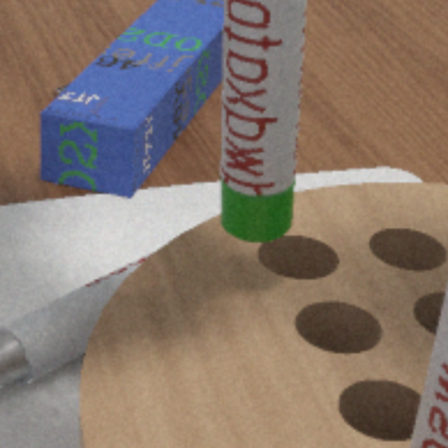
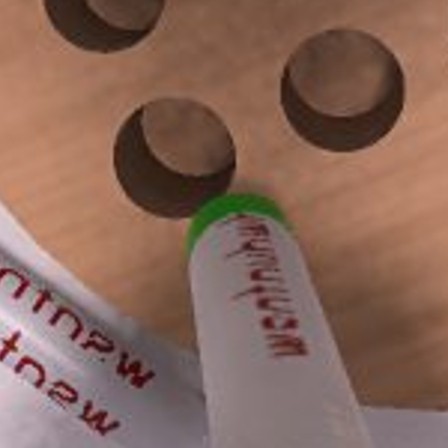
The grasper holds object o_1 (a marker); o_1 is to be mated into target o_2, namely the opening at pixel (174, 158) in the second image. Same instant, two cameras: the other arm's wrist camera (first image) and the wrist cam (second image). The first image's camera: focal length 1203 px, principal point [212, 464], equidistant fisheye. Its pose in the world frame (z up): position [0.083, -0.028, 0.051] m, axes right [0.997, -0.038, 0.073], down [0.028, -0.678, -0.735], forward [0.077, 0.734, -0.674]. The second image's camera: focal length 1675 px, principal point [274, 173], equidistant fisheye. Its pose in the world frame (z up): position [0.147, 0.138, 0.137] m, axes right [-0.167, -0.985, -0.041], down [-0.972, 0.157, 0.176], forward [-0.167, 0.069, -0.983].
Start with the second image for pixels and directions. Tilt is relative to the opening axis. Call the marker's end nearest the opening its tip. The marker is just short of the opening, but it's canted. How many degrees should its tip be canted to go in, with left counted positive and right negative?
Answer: -7°

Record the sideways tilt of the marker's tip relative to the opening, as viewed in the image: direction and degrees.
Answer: Left, 7°

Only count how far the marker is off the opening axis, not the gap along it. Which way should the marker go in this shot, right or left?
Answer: It should go left.

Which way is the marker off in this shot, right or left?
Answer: It's off to the right.

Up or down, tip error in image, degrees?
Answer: Up 3°

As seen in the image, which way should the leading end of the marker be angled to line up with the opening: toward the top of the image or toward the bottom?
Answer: bottom

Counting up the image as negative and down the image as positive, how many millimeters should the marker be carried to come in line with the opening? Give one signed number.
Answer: -8 mm

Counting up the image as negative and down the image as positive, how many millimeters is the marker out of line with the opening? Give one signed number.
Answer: +8 mm
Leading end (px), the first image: [256, 223]
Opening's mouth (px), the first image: [298, 256]
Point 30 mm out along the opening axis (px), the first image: [317, 117]
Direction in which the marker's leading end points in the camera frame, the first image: [-0.01, 0.65, 0.76]
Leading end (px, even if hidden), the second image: [239, 242]
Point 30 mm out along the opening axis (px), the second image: [147, 204]
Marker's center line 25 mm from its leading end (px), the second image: [255, 303]
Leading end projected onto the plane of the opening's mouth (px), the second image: [245, 223]
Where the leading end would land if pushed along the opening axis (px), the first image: [250, 276]

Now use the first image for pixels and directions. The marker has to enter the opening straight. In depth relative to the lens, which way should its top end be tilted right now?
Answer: Away from the lens

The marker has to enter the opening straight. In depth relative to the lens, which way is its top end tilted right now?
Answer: Toward the lens
